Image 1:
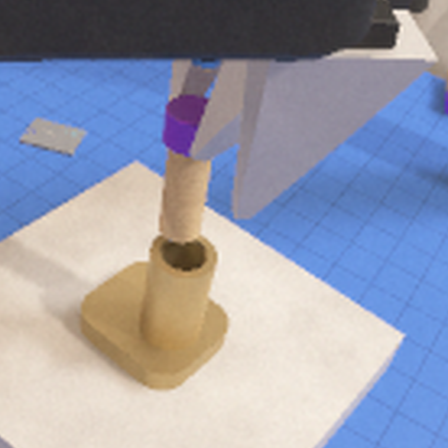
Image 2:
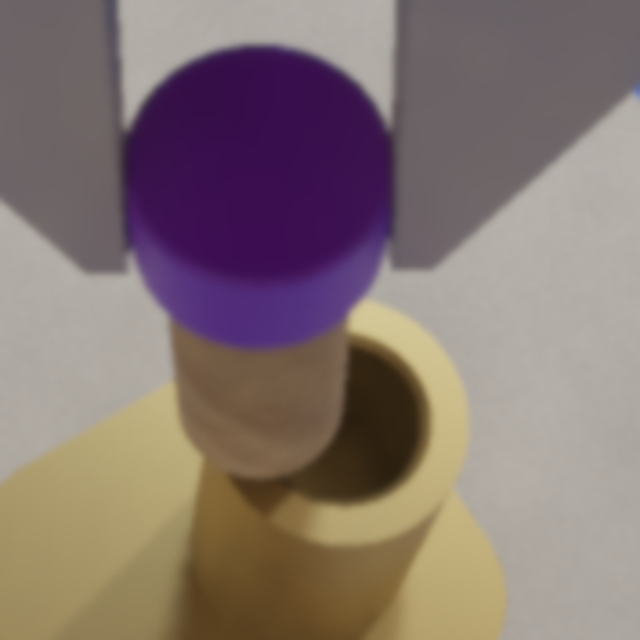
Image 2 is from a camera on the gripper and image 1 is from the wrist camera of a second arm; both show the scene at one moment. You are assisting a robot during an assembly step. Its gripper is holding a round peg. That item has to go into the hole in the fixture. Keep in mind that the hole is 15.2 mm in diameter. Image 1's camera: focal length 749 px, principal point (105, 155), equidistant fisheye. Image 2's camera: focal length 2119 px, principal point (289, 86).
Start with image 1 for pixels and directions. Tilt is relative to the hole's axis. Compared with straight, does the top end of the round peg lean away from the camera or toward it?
away

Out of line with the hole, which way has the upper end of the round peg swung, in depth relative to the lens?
Away from the lens

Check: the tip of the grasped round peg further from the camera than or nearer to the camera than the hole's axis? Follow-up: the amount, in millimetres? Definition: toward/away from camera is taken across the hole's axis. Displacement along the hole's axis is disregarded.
further, 7 mm

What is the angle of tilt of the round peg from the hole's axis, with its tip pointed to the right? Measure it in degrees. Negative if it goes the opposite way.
2

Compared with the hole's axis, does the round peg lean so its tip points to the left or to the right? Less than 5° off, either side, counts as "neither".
neither
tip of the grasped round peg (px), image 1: (179, 231)
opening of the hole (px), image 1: (184, 253)
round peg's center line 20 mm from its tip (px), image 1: (185, 184)
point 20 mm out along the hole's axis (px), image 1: (192, 209)
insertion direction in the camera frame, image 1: [-0.07, 0.79, 0.61]
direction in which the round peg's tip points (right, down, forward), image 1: [-0.05, 0.84, 0.54]
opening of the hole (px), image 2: (340, 417)
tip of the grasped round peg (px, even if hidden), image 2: (259, 401)
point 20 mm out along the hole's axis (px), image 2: (367, 336)
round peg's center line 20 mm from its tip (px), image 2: (259, 316)
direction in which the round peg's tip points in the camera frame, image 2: [-0.01, 0.48, 0.88]
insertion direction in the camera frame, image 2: [-0.09, 0.47, 0.88]
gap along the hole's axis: 3 mm
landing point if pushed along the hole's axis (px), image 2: (256, 413)
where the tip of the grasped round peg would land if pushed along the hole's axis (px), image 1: (178, 237)
